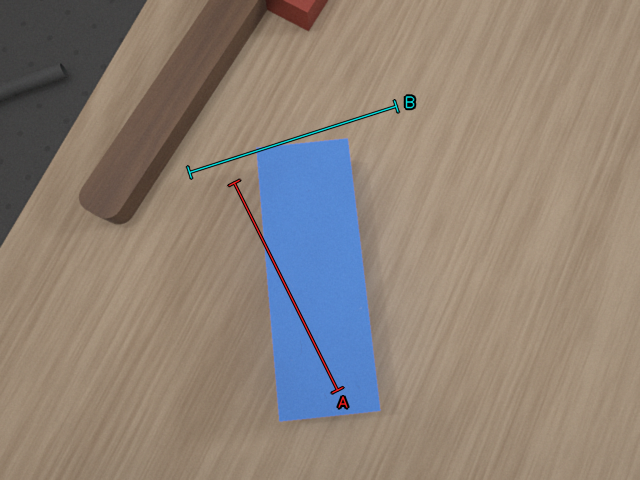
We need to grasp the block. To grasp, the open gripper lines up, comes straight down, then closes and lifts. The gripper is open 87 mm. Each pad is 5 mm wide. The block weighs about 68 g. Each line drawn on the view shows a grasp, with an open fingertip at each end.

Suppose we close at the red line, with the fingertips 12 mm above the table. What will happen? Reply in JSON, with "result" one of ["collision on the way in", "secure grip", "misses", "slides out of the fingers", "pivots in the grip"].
{"result": "collision on the way in"}
